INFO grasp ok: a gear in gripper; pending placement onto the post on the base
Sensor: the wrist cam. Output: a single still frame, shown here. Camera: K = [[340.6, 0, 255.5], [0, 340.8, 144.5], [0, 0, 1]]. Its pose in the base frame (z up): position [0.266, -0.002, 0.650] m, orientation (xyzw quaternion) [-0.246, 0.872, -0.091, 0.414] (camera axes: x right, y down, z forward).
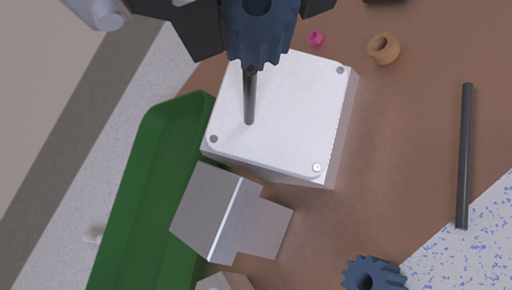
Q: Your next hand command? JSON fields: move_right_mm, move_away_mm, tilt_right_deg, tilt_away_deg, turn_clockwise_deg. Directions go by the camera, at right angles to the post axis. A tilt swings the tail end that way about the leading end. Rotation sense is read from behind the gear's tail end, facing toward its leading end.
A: {"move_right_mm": -1.5, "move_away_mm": -0.6, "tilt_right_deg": 0, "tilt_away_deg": 6, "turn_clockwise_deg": 0}

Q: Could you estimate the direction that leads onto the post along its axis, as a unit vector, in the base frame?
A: [0.67, 0.26, -0.69]

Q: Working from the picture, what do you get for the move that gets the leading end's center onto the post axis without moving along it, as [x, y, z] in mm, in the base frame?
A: [0.5, 1.2, 0.9]

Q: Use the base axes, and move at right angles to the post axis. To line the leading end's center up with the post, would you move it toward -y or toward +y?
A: +y
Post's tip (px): (250, 67)
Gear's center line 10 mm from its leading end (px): (256, 20)
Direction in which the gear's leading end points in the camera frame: [-0.02, 0.14, 0.99]
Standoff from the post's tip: 19.7 mm
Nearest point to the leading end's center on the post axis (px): (250, 38)
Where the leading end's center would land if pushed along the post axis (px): (254, 66)
